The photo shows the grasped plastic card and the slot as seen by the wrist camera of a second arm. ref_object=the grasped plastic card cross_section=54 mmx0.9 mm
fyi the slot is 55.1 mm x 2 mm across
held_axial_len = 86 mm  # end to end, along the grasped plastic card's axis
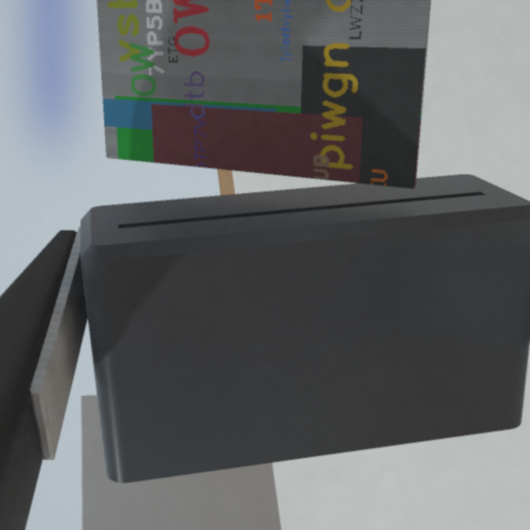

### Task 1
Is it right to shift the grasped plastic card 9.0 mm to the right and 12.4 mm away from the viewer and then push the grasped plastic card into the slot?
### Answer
Not yet. That move goes the wrong way. Swing the grasped plastic card's tail end 2.2° to the left, pivoting on its tip. Twist it 36.4° anticlockwise, as seen from its tail end. Shift the grasped plastic card 9.0 mm to the right and 12.4 mm toward the viewer. Then guide it straight in.

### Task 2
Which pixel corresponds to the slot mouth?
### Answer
[307, 209]

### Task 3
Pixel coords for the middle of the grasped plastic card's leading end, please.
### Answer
[247, 171]

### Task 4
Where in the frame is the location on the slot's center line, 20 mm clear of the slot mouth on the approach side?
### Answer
[306, 68]

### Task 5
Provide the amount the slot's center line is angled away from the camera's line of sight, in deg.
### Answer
74.4

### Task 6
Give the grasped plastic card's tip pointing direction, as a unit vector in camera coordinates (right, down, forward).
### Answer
[0.01, 0.94, 0.35]

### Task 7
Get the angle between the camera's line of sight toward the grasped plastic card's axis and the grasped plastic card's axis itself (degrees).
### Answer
77.8

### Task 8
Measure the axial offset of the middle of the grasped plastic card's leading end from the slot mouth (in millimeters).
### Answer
3.0

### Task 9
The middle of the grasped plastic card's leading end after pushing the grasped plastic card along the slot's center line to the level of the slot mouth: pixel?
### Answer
[247, 190]
